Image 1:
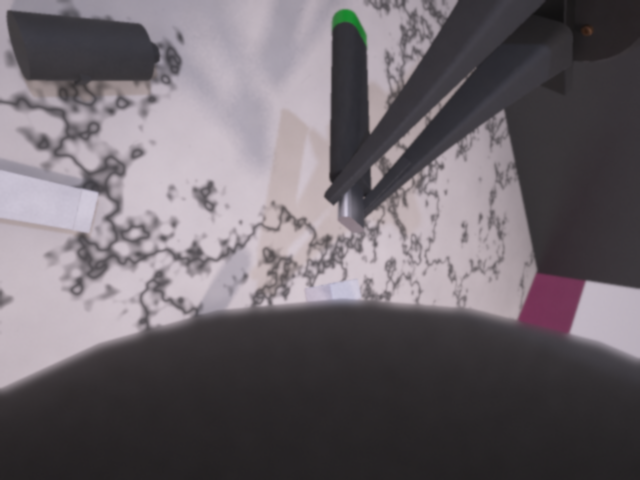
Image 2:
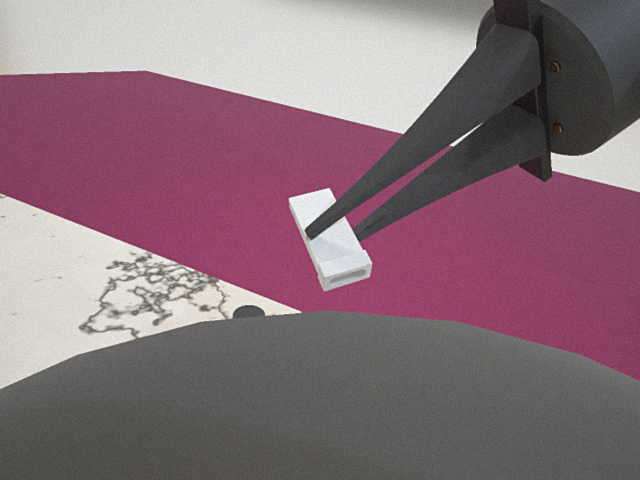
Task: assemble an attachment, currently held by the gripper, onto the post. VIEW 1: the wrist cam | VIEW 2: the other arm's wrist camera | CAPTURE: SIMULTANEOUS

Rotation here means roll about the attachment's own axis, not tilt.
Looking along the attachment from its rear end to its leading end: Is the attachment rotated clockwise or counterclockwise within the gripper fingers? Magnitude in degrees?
Counterclockwise, 27°
